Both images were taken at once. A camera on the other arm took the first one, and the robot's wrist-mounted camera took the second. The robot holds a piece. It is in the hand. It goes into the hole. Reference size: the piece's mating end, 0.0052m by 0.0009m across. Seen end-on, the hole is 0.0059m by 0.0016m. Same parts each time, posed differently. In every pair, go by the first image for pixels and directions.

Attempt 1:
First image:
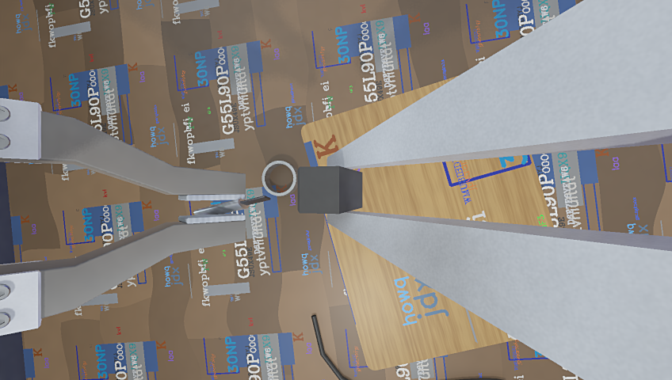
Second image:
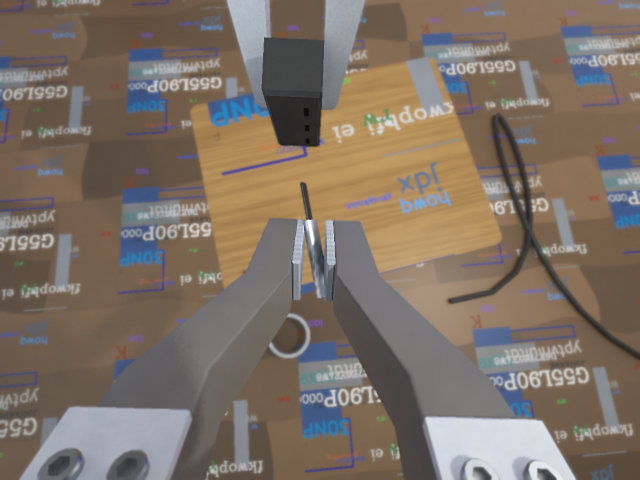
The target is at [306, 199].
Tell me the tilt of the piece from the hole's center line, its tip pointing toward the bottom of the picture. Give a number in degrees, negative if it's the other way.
-12
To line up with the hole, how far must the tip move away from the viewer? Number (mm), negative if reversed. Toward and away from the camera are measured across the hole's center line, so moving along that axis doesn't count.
-6.3
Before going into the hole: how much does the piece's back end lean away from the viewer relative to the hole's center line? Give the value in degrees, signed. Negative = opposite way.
4
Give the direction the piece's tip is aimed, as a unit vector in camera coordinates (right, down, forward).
[0.92, -0.21, -0.33]
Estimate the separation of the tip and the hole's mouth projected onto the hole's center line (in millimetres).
20.3 mm

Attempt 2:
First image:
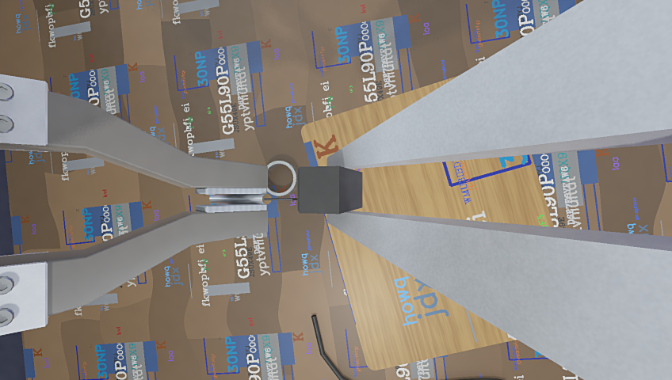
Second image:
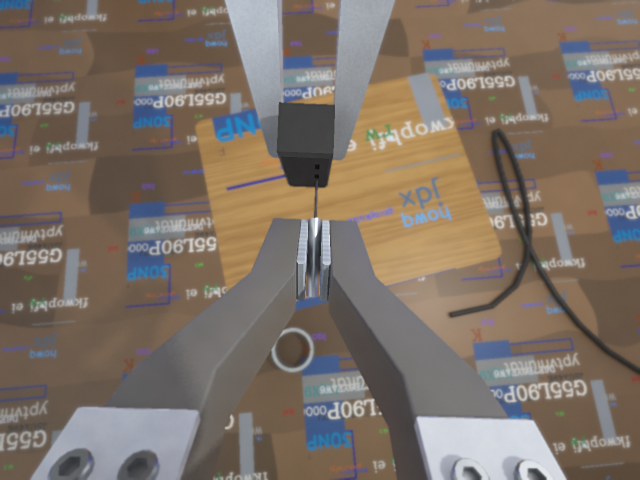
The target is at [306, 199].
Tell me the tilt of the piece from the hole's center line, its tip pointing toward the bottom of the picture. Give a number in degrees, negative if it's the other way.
0
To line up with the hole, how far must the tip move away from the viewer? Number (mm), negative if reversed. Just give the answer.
0.0
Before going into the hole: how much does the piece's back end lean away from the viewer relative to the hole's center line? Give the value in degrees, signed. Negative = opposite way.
0
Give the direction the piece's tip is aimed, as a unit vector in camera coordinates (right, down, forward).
[0.96, 0.00, -0.27]
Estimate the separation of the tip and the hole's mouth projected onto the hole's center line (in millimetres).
5.0 mm
